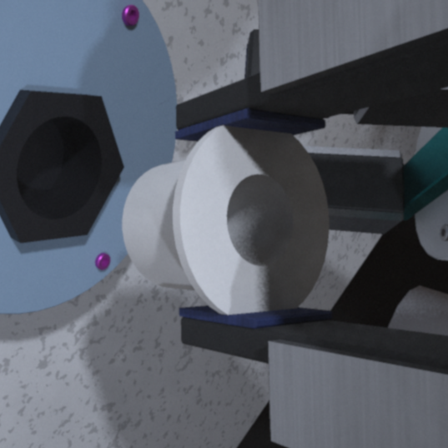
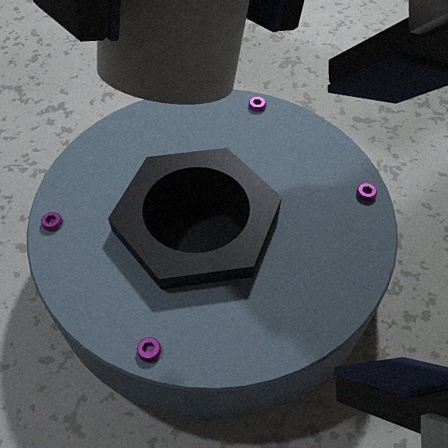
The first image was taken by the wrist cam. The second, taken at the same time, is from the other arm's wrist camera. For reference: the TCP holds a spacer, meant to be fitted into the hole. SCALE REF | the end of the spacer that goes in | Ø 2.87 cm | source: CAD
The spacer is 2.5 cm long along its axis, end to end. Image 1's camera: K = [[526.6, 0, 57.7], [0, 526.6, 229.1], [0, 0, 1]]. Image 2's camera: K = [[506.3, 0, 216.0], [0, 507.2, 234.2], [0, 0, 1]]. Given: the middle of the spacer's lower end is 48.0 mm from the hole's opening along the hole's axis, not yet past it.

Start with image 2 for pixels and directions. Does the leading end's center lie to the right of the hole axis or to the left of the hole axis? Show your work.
Leading end at (166, 75), hole at (196, 207)
Gap along the axis ≈ 48.0 mm
Pushed straight in, it lands at (180, 212)
Its miss has a component of 15.8 px left
Scale that way ≈ 3.45 px/mm
Offset = 15.8 / 3.45 = 4.6 mm
Answer: left
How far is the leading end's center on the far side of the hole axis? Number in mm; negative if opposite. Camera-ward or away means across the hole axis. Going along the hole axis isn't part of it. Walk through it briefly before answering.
Image 2: leading end at (166, 75), hole at (196, 207)
Image 1: leading end at (174, 225), hole at (61, 169)
Let g be the gap along the axis, d the offset away from image 2's camera, and s the offset to the right in image 2
s ≈ -4.6 mm
In image 2 it looks 28.1 mm out along the axis: 0.61 g + 0.79 d + 0.02 s = 28.1
In image 1 it looks 28.8 mm out along the axis: 0.6 g - 0.76 d + 0.24 s = 28.8
Solving: g = 48.0 mm, d = -1.4 mm
Answer: -1.4
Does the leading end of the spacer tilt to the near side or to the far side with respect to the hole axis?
near side
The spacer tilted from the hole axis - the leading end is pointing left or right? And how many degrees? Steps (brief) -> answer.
Leading end at (166, 75)
10 mm back along its center line: (171, 26)
If it were straight, that would be at (162, 32)
The difference has a component of 9.6 px right
At about 5.09 px/mm, that's 9.6 / 5.09 = 1.9 mm
Its rear end leans asin(1.9 / 10) = 11° that way, so its leading end points left
Answer: 11° left
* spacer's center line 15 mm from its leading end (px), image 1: (221, 222)
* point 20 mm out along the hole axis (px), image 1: (103, 182)
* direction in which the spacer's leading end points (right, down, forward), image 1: [-0.45, 0.04, 0.89]
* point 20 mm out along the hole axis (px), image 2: (193, 160)
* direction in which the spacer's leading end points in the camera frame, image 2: [-0.16, 0.78, 0.60]
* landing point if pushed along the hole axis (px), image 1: (56, 183)
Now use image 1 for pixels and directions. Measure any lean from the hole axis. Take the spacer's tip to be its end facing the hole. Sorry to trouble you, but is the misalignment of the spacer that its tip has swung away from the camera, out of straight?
Yes
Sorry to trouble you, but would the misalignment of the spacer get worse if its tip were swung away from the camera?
Yes
